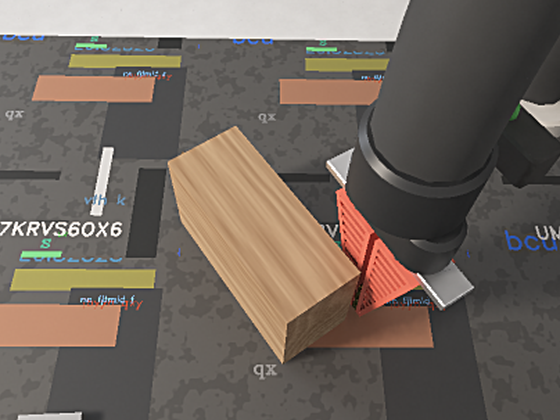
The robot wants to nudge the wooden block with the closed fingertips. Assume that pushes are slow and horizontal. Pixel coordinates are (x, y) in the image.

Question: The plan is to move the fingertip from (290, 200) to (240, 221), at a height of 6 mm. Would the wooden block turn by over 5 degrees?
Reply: Yes
